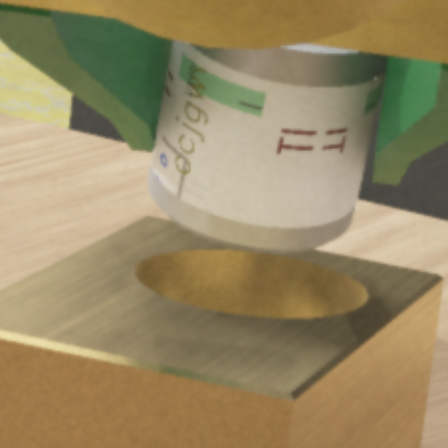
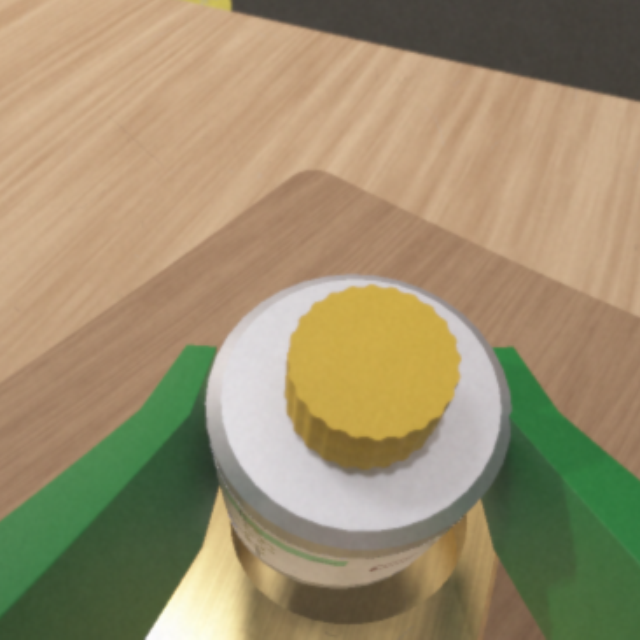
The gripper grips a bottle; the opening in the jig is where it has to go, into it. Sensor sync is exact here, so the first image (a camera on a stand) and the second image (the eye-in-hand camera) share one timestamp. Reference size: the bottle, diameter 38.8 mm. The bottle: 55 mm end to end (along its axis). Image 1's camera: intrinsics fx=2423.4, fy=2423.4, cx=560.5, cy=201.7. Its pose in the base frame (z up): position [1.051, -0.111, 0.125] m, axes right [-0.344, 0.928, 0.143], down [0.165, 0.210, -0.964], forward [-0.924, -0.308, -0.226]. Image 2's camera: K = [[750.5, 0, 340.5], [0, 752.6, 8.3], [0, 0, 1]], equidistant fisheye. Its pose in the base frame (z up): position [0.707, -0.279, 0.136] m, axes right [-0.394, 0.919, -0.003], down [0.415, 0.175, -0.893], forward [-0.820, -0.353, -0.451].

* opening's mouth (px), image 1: [252, 282]
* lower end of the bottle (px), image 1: [249, 207]
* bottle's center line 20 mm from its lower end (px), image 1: [268, 112]
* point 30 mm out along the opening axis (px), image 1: [270, 128]
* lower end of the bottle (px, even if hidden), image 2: [336, 484]
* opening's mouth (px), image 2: [348, 518]
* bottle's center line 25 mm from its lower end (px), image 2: [349, 441]
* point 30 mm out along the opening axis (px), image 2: [349, 442]
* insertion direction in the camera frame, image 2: [0.00, 0.89, 0.45]
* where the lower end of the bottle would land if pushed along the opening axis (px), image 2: [336, 516]
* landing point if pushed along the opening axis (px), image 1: [240, 280]
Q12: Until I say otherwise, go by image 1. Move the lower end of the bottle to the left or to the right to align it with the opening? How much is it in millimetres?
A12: 2.2 mm right
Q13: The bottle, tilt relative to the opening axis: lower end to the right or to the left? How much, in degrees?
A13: 4° left
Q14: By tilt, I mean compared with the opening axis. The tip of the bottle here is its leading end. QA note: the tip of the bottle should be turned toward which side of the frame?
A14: Right
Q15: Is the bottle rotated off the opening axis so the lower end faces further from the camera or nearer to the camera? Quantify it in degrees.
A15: 12° further
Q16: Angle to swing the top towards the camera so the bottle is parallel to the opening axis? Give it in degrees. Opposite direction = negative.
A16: -12
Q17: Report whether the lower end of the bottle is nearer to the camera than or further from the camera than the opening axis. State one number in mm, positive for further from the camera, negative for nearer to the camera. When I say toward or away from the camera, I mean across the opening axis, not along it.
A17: 0.5
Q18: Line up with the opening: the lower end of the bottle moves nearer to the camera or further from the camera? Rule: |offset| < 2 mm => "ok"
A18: ok
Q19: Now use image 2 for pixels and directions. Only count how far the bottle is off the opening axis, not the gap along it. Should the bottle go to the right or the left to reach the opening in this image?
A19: The right
